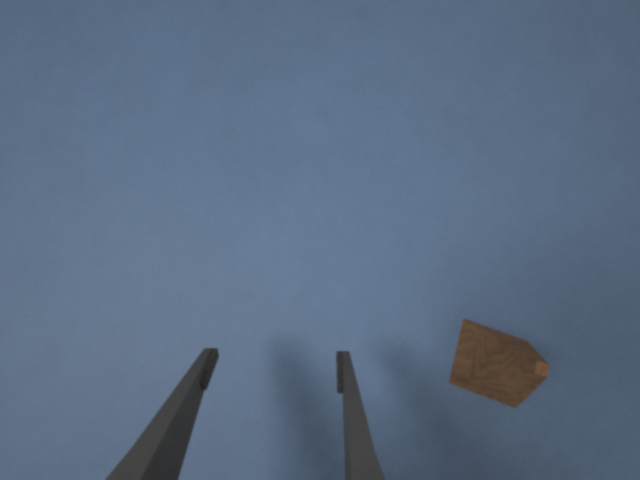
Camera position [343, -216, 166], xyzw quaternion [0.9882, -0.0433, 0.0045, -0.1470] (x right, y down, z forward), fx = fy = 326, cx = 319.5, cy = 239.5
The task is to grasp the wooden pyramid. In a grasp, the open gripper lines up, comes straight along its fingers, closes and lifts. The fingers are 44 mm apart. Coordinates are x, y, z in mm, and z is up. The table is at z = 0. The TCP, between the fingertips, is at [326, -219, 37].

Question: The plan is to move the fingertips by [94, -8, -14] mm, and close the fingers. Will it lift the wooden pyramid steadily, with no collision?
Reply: Yes
